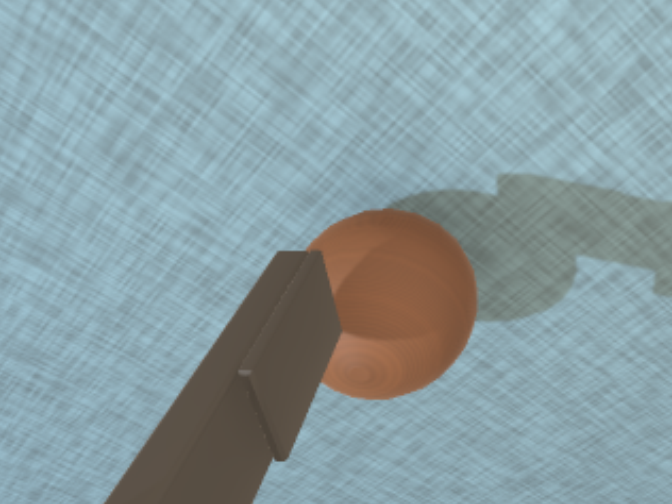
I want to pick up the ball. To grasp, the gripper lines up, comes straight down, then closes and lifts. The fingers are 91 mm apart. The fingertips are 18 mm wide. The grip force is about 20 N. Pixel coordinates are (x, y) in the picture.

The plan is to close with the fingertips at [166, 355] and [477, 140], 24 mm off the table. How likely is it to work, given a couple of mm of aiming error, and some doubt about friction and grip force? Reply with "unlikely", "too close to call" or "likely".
too close to call
